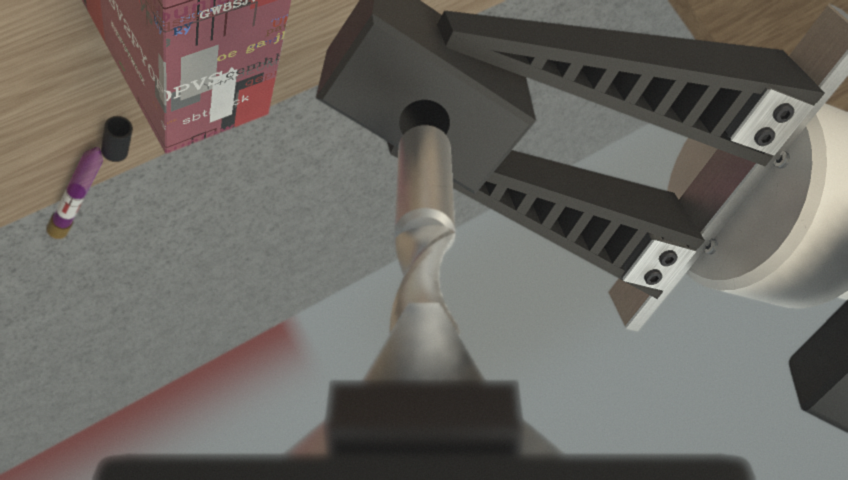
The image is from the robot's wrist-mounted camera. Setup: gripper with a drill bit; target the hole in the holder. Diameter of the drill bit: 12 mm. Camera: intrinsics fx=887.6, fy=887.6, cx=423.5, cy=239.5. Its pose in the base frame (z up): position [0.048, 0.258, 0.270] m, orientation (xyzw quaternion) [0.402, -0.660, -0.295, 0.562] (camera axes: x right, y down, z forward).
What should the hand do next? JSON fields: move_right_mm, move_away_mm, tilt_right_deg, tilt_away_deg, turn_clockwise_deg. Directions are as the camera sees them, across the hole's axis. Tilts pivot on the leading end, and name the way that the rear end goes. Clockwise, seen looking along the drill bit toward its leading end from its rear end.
{"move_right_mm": 0.0, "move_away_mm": -0.1, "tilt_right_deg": 0, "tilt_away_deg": 0, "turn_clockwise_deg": 0}

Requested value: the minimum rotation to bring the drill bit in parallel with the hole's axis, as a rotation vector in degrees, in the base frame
[0, 0, 0]

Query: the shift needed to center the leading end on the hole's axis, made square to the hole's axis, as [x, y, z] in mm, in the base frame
[0.0, 0.0, 0.0]

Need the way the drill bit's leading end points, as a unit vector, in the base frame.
[-0.70, -0.33, -0.63]

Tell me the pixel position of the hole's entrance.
(424, 122)

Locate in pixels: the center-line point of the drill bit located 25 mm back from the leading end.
(424, 203)

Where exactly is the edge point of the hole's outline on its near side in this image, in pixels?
(424, 99)

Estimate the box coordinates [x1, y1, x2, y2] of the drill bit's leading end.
[403, 127, 445, 164]

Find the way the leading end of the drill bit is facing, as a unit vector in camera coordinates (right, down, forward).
[0.00, -0.56, 0.83]

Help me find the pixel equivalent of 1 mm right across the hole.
4.2

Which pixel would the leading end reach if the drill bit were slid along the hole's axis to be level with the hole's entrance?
(424, 123)
